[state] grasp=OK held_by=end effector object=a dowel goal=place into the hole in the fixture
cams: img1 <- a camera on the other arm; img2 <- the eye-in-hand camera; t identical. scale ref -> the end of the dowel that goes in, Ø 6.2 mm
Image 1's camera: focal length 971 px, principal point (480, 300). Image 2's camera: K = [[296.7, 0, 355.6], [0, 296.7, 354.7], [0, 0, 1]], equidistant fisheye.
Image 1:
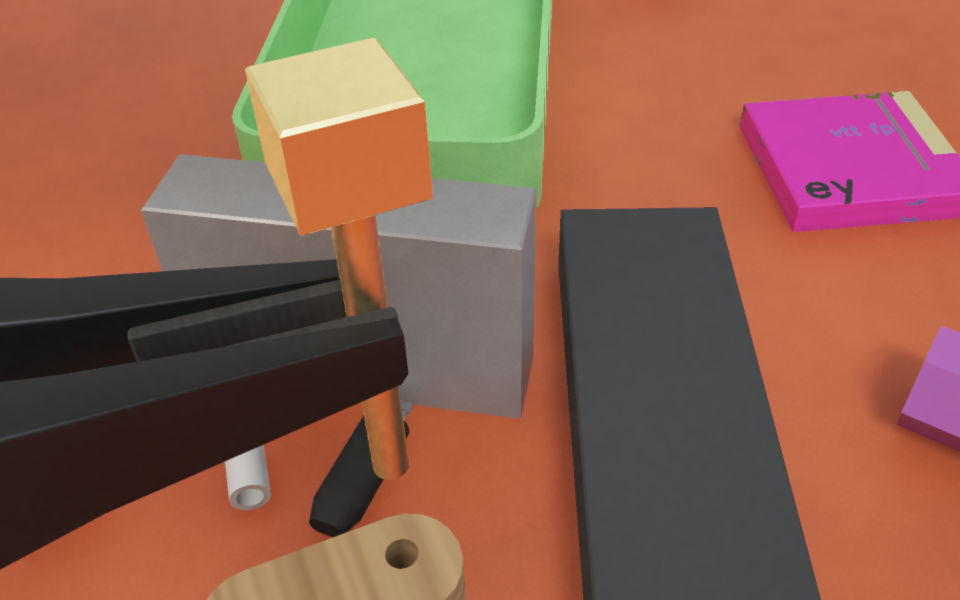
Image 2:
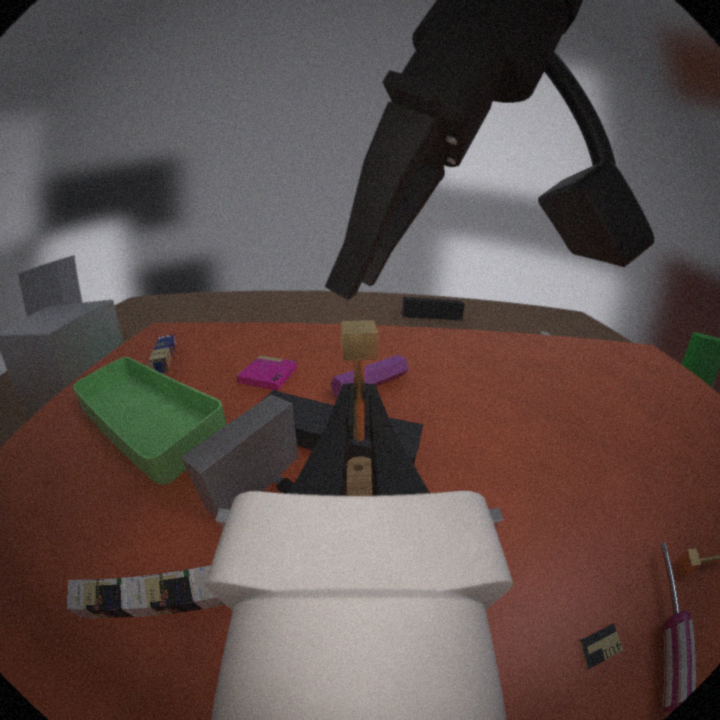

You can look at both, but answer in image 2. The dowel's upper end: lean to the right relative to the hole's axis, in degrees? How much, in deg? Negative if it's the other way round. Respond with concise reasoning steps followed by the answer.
Tip at (359, 437)
50 mm back along its center line: (358, 367)
If it were straight, that would be at (362, 367)
The difference has a component of 3.6 px to the left
At about 1.87 px/mm, that's 3.6 / 1.87 = 1.9 mm
Its upper end leans asin(1.9 / 50) = 2° that way, so its tip points to the right
So: -2
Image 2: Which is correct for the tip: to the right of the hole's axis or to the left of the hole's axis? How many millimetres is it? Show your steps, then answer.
Tip at (359, 437), hole at (358, 467)
Gap along the axis ≈ 27.5 mm
Pushed straight in, it lands at (357, 467)
Its miss has a component of 0.6 px to the left
Scale that way ≈ 1.47 px/mm
Offset = 0.6 / 1.47 = 0.4 mm
So: Left, 0.4 mm
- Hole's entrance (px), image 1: (401, 553)
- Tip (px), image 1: (391, 465)
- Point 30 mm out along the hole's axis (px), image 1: (387, 458)
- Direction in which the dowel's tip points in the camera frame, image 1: [0.04, 0.74, 0.67]
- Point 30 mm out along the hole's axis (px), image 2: (359, 435)
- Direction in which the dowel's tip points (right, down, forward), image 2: [0.01, 0.90, 0.44]
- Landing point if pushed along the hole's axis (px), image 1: (404, 551)
